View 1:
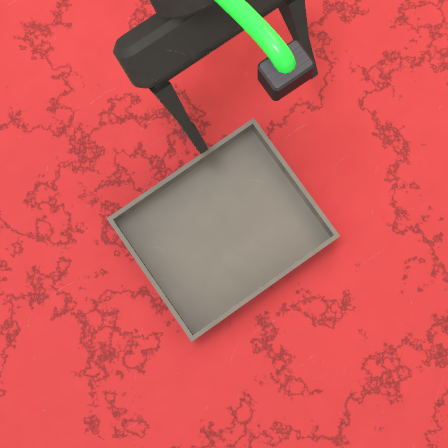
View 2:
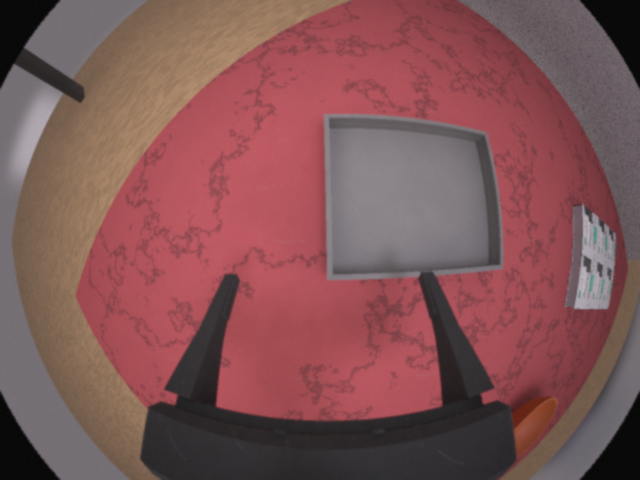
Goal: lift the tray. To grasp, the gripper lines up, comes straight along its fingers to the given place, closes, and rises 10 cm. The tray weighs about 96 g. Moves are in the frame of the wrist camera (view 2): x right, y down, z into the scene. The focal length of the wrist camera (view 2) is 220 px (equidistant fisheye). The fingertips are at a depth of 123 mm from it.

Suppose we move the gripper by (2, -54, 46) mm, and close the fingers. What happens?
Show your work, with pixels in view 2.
Open fingertips: (261, 200) and (396, 198)
Their height above the table: 11 mm
Way in: clear.
The fingers overlap it by 17 mm from their tips.
Width at the pads: 3 mm
Once gripped, the pads press on it head-on.
Weight: about 96 g
Center of mass: (420, 194)
The pads can hold that.
Answer: It's held firmly, and lifts cleanly.

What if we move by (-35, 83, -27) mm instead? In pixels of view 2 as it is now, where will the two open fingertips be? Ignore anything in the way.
(191, 401) and (362, 421)

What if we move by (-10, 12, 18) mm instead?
(235, 288) and (393, 288)

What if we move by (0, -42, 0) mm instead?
(238, 206) and (419, 203)

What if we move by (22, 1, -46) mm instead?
(248, 302) and (499, 289)

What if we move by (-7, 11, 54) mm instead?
(254, 279) and (383, 278)

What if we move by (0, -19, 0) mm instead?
(238, 245) and (420, 243)

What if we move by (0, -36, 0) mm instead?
(238, 216) and (419, 214)
